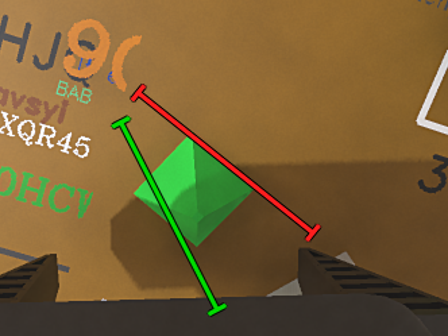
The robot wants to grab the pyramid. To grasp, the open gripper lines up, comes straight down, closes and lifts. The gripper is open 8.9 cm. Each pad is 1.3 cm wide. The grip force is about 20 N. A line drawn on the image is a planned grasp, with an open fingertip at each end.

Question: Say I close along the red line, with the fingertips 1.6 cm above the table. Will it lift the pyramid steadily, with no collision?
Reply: No
